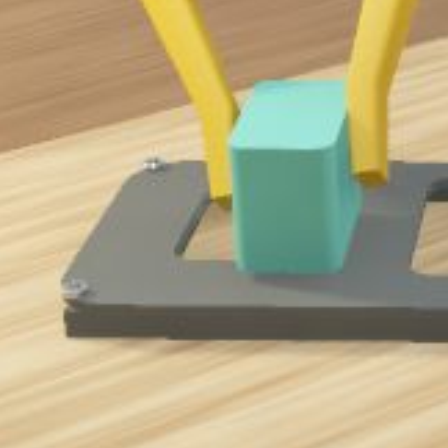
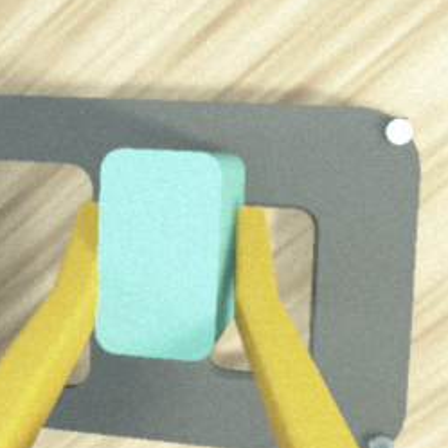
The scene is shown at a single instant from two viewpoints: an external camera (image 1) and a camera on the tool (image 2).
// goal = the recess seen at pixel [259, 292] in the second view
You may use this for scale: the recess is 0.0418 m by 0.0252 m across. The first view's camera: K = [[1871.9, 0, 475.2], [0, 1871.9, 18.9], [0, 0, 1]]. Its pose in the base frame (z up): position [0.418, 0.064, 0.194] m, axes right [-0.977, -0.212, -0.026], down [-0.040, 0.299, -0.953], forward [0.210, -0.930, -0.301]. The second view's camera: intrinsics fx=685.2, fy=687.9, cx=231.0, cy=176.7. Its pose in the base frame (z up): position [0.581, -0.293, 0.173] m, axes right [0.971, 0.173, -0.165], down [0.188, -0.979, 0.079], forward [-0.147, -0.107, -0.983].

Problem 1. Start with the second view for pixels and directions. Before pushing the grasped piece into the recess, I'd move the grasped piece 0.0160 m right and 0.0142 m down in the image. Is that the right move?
Not yet. Swing the grasped piece's tail end 2 degrees down in the image, pivoting on its leading end. Then make that move, and guide it straight in.
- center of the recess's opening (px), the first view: (244, 222)
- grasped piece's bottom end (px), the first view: (301, 232)
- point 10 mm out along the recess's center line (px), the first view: (242, 184)
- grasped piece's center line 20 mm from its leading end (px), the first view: (296, 156)
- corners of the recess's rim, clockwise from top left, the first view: (211, 188), (308, 189), (280, 258), (175, 257)
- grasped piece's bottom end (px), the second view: (192, 235)
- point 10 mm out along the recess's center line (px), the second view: (253, 303)
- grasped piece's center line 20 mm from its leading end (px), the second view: (171, 247)
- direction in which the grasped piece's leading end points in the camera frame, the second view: [0.17, -0.04, 0.99]
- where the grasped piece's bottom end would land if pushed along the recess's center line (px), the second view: (194, 233)
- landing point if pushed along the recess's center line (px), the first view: (301, 245)
